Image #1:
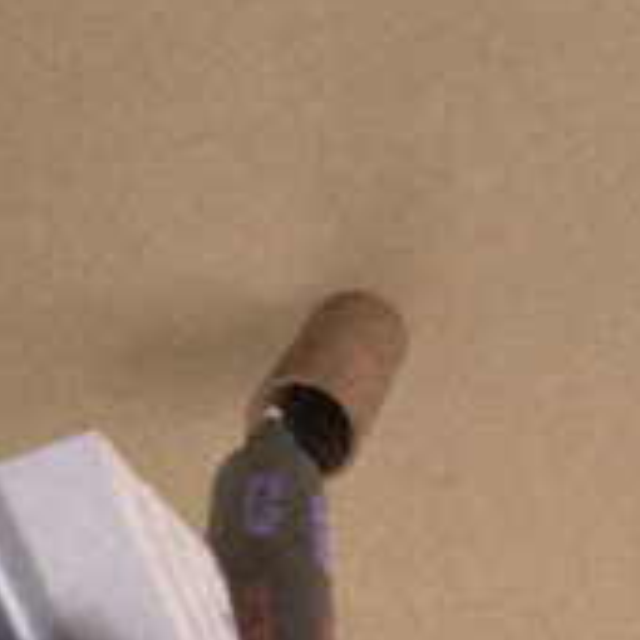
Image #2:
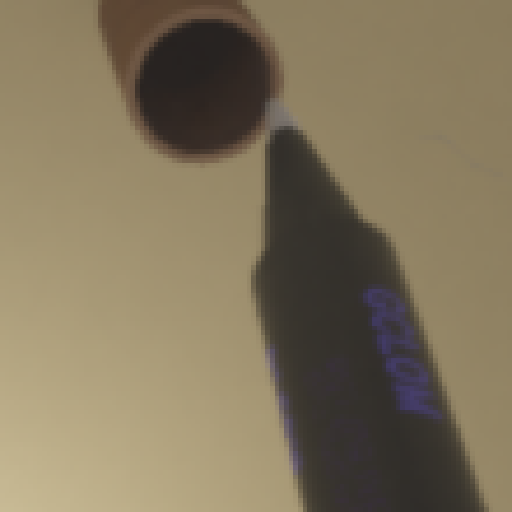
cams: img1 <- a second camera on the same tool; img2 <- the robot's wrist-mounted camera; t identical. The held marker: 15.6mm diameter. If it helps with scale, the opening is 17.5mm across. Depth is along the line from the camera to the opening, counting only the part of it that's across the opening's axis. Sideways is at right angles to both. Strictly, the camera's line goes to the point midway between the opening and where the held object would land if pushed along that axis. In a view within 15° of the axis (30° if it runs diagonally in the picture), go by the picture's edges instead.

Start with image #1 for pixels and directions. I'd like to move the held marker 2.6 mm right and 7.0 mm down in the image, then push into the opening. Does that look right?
Not yet. Tilt the held marker's back end 15° left and 5° down in the image, pivoting on its leading end. Then make that move, and slide it straight in.
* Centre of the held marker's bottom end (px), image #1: [271, 411]
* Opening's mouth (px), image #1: [301, 431]
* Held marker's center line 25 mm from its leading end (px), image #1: [269, 469]
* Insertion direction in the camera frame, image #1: [0.21, -0.51, 0.83]
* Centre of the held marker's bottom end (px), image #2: [275, 104]
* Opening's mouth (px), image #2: [204, 87]
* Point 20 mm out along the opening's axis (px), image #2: [228, 132]
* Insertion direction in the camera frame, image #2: [-0.04, -0.44, 0.90]
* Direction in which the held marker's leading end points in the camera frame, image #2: [-0.04, -0.67, 0.74]
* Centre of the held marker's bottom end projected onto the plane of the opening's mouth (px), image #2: [263, 86]
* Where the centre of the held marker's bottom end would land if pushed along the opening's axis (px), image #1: [285, 391]
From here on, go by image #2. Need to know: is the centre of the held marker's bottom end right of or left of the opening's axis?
Right
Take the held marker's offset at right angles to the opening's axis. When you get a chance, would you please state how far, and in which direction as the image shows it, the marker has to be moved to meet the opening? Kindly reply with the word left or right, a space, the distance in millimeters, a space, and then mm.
left 6.3 mm
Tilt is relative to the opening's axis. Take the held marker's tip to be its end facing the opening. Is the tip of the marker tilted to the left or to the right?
The tip is tilted to the right.
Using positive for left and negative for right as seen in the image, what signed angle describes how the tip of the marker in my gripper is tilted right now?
-9°
